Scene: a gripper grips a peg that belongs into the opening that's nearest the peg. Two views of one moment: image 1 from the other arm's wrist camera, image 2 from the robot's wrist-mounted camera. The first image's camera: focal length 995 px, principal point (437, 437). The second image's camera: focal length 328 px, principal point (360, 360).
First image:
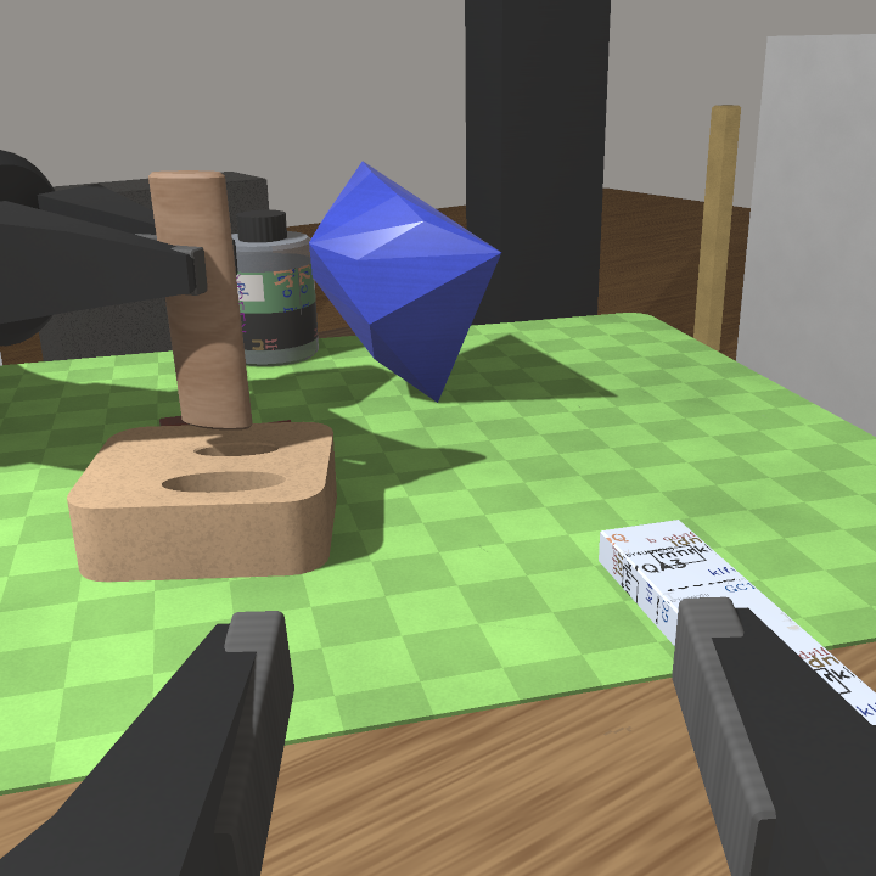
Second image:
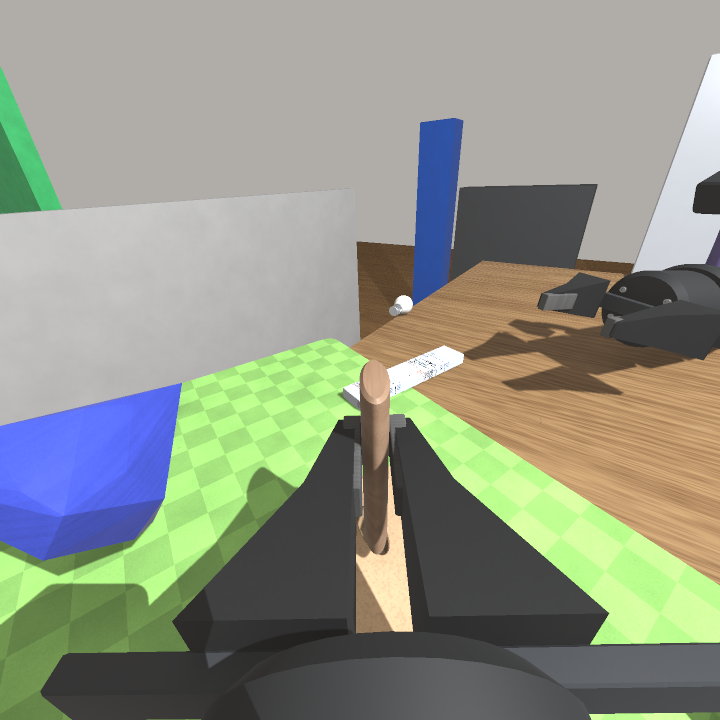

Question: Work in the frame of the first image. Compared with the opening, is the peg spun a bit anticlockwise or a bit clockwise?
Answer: clockwise
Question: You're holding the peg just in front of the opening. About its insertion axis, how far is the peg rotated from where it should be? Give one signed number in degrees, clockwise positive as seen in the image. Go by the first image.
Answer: +23°
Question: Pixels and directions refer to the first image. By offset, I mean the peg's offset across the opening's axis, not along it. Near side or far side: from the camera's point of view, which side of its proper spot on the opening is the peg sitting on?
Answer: Far side
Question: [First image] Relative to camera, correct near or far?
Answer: Near
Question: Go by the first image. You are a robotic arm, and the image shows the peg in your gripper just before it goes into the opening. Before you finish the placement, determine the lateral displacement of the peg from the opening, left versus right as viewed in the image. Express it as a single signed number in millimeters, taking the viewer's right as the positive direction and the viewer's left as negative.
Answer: -5 mm
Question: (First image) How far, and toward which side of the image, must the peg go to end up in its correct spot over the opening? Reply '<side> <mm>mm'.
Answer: right 5mm
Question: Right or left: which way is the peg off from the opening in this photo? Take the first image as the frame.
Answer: It's off to the left.
